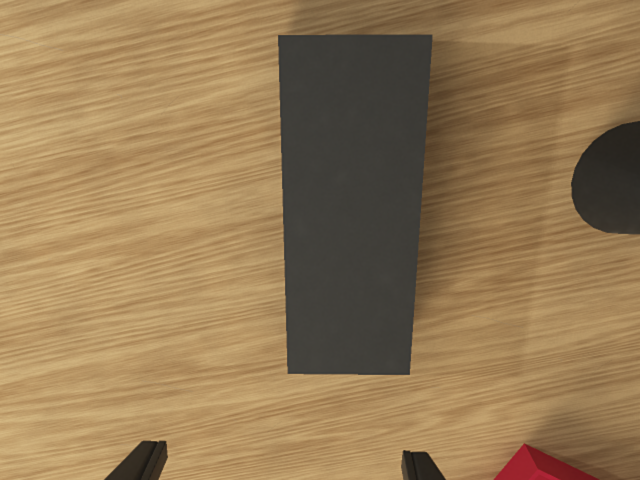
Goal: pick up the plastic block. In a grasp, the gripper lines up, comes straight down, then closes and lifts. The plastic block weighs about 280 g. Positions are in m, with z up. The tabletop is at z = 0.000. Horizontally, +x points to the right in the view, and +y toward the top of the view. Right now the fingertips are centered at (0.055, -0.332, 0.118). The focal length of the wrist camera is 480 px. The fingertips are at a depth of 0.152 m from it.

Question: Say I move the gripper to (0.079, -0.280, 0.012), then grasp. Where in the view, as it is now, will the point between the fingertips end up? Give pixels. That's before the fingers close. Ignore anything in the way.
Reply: (349, 208)

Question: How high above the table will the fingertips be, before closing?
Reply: 0.012 m

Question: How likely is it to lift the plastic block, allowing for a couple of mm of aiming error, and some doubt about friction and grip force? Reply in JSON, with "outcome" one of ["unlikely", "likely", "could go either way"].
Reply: {"outcome": "likely"}

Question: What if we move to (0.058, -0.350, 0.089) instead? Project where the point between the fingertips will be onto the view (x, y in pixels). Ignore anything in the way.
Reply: (300, 435)

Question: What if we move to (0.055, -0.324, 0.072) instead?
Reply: (294, 351)

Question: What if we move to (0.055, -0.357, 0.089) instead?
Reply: (292, 449)
